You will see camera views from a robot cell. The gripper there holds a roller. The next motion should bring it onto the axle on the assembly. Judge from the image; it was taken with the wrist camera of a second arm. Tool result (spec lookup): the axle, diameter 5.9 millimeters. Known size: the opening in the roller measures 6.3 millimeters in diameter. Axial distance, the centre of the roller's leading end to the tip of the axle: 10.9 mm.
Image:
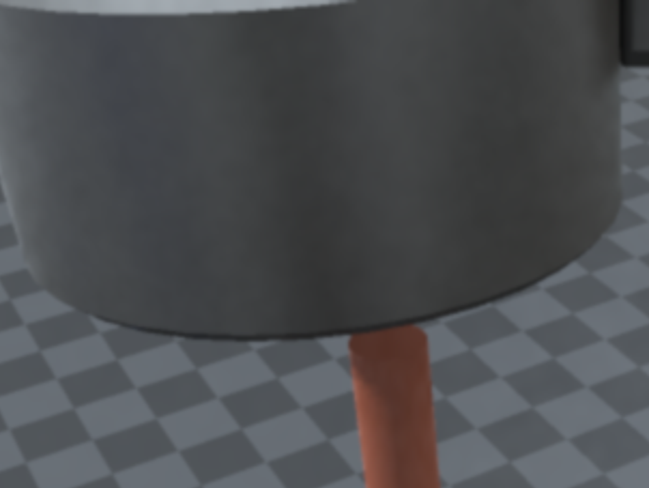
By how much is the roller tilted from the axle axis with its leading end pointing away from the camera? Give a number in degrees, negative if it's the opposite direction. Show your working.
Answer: If it were straight, the roller would be seen about 68° from end-on
It's seen about 70° from end-on
Its back end leans 70 - 68 = 2° away from the camera, so its leading end points towards the camera
=> -2
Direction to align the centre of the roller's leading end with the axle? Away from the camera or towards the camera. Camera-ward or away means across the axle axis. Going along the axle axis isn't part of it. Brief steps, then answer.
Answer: Leading end at (332, 215), axle at (388, 340)
Gap along the axis ≈ 10.9 mm
Pushed straight on, it lands at (350, 359)
Its miss has a component of 15.5 px towards the camera
Scale that way ≈ 6.49 px/mm
Offset = 15.5 / 6.49 = 2.4 mm
=> Away
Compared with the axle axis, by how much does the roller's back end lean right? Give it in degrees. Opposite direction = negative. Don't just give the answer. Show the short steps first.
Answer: Leading end at (332, 215)
10 mm back along its center line: (308, 63)
If it were straight, that would be at (313, 64)
The difference has a component of 4.2 px left
At about 16.2 px/mm, that's 4.2 / 16.2 = 0.3 mm
Its back end leans asin(0.3 / 10) = 2° that way, so its leading end points right
=> -2
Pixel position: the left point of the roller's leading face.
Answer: (32, 247)
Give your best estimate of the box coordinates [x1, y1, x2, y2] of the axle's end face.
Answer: [348, 322, 427, 359]
